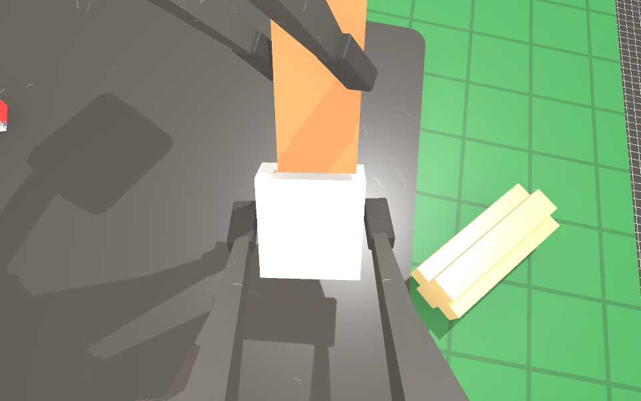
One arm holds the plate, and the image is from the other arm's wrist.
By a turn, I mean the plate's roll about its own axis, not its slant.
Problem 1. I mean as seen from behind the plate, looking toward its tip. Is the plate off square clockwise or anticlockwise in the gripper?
Anticlockwise

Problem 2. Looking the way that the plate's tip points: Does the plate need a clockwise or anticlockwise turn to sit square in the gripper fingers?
Clockwise

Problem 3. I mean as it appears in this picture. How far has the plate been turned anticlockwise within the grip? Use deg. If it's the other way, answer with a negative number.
31
